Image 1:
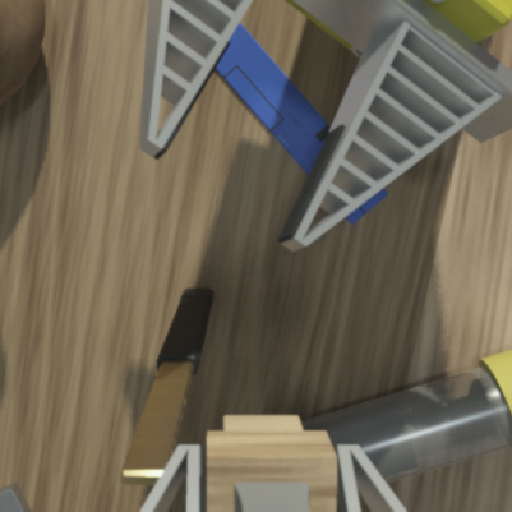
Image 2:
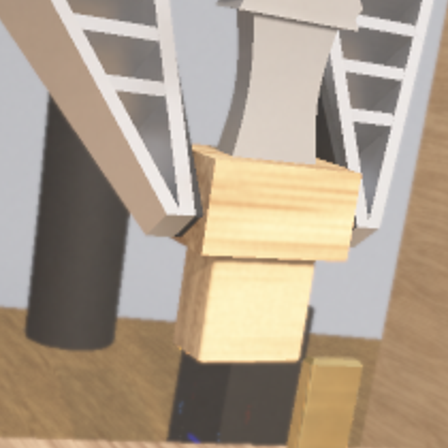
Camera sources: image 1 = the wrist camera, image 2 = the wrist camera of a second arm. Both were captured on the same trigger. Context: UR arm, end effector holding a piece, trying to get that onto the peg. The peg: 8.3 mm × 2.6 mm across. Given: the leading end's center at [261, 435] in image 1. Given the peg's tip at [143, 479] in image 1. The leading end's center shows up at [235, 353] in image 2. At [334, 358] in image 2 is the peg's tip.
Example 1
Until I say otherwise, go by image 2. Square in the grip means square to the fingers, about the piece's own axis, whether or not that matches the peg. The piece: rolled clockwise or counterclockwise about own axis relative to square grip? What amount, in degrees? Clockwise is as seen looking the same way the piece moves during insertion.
0°
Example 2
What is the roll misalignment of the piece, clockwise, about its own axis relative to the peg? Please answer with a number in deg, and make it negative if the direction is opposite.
0
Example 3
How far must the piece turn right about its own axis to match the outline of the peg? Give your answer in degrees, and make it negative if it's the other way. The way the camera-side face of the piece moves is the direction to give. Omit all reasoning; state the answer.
0
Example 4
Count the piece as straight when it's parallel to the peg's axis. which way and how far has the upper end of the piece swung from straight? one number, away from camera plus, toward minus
-4°
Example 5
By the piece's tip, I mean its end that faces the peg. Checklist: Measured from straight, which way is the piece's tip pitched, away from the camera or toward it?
The tip is pitched 4° away from the camera.
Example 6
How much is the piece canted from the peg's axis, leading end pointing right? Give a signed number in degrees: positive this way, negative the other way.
1
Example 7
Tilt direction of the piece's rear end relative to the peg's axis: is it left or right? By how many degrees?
left, 1°
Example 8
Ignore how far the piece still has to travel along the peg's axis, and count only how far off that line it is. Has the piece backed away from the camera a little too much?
No
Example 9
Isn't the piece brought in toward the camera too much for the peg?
Yes
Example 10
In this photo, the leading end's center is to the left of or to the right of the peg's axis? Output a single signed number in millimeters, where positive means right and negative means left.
-11.6
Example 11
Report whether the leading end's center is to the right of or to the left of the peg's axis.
left
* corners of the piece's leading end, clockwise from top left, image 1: [223, 414], [299, 414], [298, 455], [223, 455]
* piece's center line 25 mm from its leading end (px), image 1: [273, 506]
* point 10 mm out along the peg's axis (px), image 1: [134, 509]
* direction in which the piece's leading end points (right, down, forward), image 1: [0.00, -0.06, 1.00]
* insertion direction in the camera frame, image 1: [0.05, -0.11, 0.99]
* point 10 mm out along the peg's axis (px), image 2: [348, 282]
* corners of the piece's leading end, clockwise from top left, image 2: [170, 343], [269, 343], [300, 362], [199, 363]
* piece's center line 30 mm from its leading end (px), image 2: [278, 83]
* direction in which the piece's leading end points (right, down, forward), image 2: [-0.17, 0.96, 0.21]
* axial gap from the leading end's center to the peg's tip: 2.5 mm
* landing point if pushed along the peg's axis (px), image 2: [232, 374]
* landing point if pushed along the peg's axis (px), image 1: [260, 429]
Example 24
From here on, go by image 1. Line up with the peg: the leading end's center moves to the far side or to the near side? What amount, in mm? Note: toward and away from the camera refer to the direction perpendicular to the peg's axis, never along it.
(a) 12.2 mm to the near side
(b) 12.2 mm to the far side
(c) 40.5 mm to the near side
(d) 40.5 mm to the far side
b
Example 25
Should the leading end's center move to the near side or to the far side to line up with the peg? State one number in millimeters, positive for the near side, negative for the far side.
-12.2
